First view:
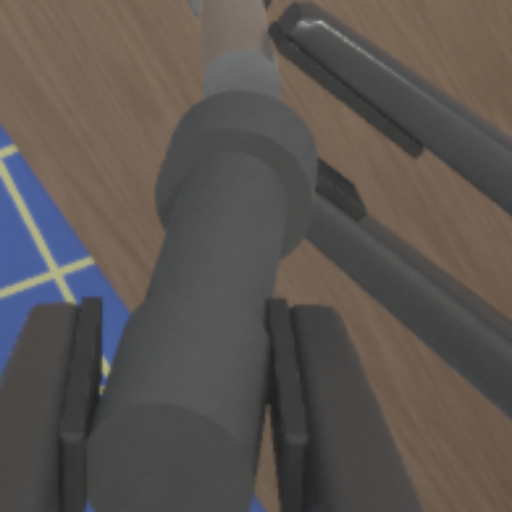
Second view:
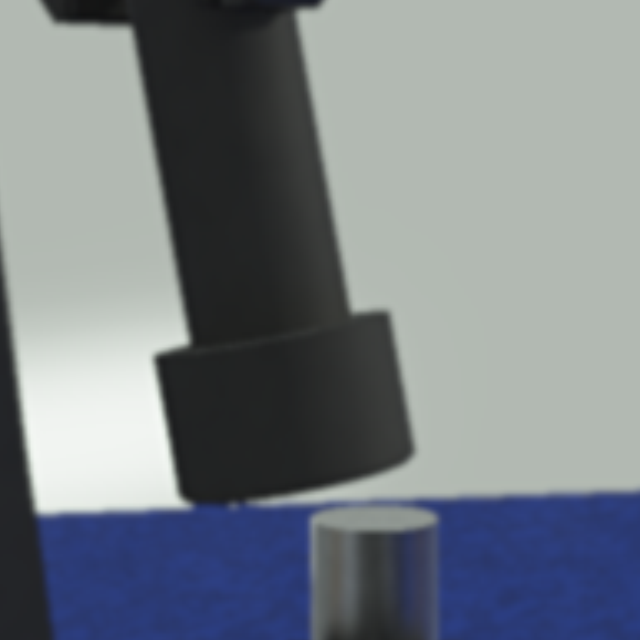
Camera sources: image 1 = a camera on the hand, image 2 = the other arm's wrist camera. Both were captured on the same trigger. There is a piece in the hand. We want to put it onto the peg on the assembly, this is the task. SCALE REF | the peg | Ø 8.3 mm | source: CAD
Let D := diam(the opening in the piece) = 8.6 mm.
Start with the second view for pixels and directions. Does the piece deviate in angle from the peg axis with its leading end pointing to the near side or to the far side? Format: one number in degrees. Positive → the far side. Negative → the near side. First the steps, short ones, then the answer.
If it were straight, the piece would be seen about 79° from end-on
It's seen about 82° from end-on
Its back end leans 82 - 79 = 3° to the far side, so its leading end points to the near side
Answer: -3

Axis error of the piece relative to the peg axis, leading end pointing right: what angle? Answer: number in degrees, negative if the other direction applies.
10

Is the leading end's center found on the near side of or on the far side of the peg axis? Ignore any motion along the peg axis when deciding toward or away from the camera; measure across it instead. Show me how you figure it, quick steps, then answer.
The second view: leading end at (297, 477), peg at (375, 517)
The first view: leading end at (243, 158), peg at (242, 87)
Let g be the gap along the axis, d the offset away from the second view's camera, and s the offset to the right in the second view
s ≈ -5.0 mm
In the second view it looks 2.5 mm out along the axis: 0.98 g + 0.2 d = 2.5
In the first view it looks 7.2 mm out along the axis: 0.29 g - 0.7 d - 0.66 s = 7.2
Solving: g = 3.4 mm, d = -4.2 mm
Answer: near side

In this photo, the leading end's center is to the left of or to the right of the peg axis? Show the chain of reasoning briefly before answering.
Leading end at (297, 477), peg at (375, 517)
Gap along the axis ≈ 3.5 mm
Pushed straight on, it lands at (297, 531)
Its miss has a component of 77.1 px left
Scale that way ≈ 15.4 px/mm
Offset = 77.1 / 15.4 = 5.0 mm
Answer: left
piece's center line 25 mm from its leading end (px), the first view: (212, 286)
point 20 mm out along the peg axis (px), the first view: (250, 150)
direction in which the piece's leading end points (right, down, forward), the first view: [0.15, -0.30, 0.94]
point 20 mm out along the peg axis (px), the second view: (375, 215)
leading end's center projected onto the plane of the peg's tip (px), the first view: (242, 147)
